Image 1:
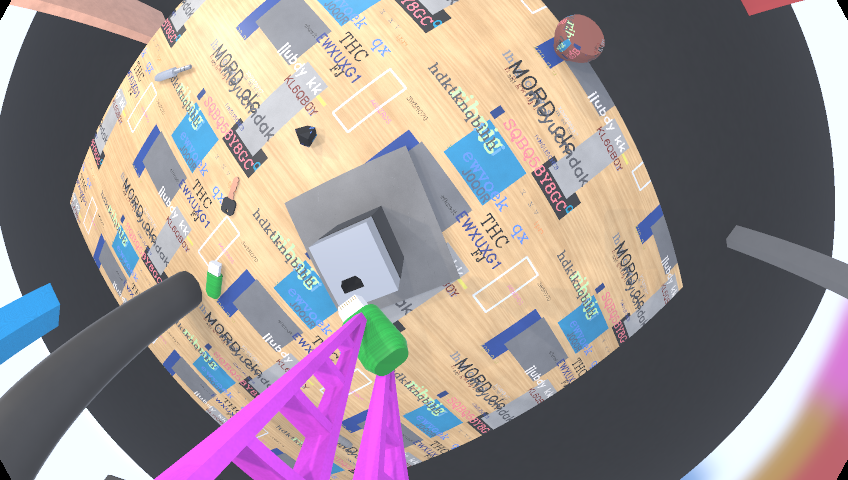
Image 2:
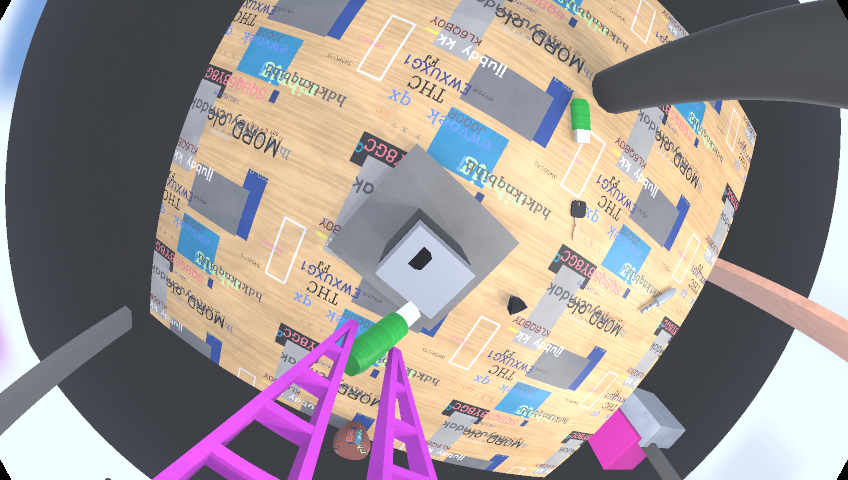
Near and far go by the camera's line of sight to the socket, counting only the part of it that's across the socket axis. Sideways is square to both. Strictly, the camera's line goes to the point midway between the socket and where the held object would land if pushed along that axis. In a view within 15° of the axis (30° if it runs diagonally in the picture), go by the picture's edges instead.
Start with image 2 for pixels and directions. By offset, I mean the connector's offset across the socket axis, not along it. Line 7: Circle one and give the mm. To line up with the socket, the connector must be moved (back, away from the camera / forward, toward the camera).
Forward, toward the camera, 14 mm

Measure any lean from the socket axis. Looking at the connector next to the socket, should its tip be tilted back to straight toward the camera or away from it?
Its tip should be tilted back away from the camera.

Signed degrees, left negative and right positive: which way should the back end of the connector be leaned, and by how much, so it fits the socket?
+32.5°

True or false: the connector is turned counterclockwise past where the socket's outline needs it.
True

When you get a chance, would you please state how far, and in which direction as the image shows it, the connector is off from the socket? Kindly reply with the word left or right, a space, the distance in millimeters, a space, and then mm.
left 7 mm

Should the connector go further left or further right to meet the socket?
right

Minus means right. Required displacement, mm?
-7 mm
